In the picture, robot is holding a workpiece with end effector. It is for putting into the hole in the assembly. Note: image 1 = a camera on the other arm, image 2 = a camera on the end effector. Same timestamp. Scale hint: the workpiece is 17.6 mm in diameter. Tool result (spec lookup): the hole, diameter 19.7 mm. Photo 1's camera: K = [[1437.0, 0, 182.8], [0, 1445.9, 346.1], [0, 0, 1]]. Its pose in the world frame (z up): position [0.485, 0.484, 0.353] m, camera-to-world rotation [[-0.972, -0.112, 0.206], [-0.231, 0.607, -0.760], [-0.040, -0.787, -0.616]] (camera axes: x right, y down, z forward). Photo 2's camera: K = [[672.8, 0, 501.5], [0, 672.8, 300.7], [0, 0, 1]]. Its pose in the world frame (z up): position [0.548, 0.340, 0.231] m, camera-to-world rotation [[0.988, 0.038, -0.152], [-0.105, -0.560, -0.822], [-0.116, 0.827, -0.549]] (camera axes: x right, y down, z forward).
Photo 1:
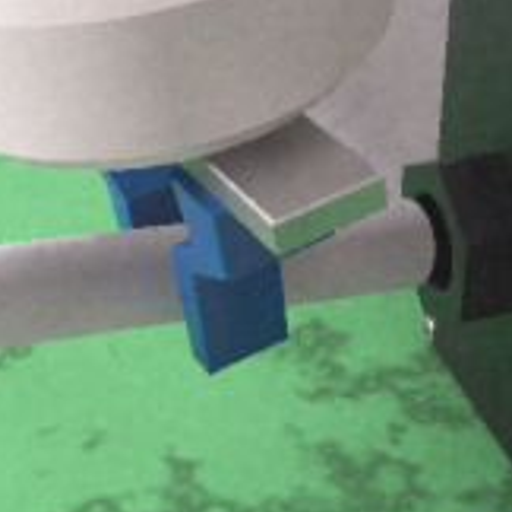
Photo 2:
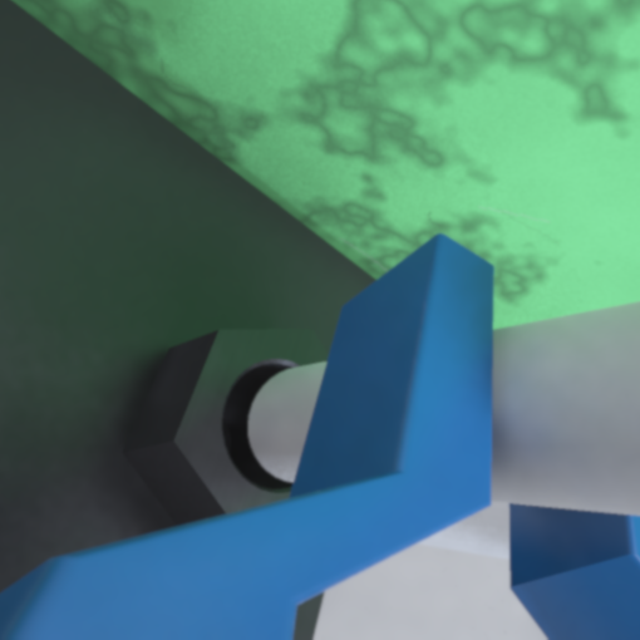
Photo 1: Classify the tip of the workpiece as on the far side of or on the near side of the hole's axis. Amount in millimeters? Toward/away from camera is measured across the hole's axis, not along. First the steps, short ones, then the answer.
Photo 1: tip at [407, 243], hole at [430, 243]
Photo 2: tip at [305, 423], hole at [281, 424]
Let g be the gap along the axis, d the offset away from photo 1's camera, and s the offset downward in photo 1
s ≈ -0.7 mm
In photo 1 it looks 4.5 mm out along the axis: 0.93 g + 0.36 d = 4.5
In photo 2 it looks 3.4 mm out along the axis: 0.62 g + 0.79 d - 0.05 s = 3.4
Solving: g = 4.6 mm, d = 0.7 mm
So: 0.7 mm to the far side
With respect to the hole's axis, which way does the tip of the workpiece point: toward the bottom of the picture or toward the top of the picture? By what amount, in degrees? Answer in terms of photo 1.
3° down
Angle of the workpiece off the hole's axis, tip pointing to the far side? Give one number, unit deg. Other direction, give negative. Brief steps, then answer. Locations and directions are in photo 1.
If it were straight, the workpiece would be seen about 70° from end-on
It's seen about 55° from end-on
Its tail end leans 70 - 55 = 15° to the near side, so its tip points to the far side
So: 15
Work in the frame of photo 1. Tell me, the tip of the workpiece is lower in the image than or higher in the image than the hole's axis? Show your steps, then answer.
Tip at [407, 243], hole at [430, 243]
Gap along the axis ≈ 4.5 mm
Pushed straight in, it lands at [428, 239]
Its miss has a component of 3.7 px toward the top of the picture
Scale that way ≈ 5.1 px/mm
Offset = 3.7 / 5.1 = 0.7 mm
So: Higher
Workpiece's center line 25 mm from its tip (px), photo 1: [298, 257]
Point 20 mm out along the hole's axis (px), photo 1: [334, 261]
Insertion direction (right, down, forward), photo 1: [0.96, -0.20, 0.19]
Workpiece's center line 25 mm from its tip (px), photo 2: [392, 419]
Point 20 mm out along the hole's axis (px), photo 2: [372, 404]
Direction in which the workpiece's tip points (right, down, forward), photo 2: [-0.66, 0.16, 0.73]
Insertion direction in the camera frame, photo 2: [-0.81, 0.24, 0.53]
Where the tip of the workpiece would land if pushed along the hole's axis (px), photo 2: [286, 427]
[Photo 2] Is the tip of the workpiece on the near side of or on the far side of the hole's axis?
Far side
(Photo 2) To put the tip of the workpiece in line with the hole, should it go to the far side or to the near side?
Near side
